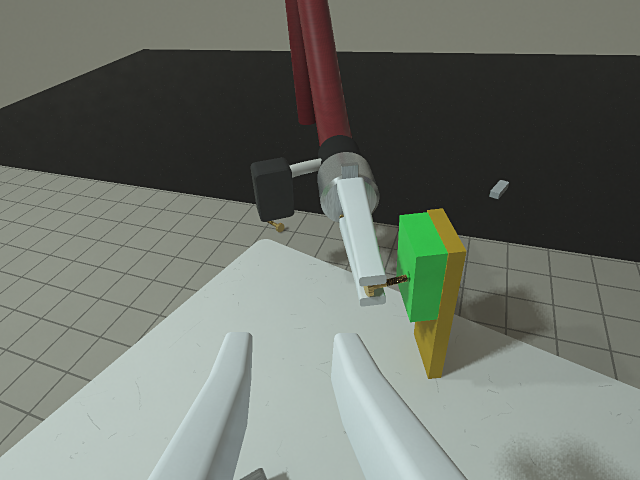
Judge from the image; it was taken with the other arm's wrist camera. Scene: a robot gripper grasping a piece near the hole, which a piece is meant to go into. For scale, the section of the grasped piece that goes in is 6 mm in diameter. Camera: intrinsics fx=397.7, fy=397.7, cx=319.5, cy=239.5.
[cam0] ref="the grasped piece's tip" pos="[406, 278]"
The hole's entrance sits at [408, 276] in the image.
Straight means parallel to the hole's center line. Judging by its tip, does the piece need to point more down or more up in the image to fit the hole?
down
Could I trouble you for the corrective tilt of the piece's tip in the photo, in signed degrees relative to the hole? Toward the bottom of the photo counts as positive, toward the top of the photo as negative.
+7°
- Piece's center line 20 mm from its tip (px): [383, 283]
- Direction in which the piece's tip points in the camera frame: [0.96, -0.21, 0.15]
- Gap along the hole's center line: 2.0 mm
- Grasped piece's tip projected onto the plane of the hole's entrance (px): [409, 277]
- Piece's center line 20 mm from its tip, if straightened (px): [382, 280]
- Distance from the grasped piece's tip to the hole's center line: 1.1 mm
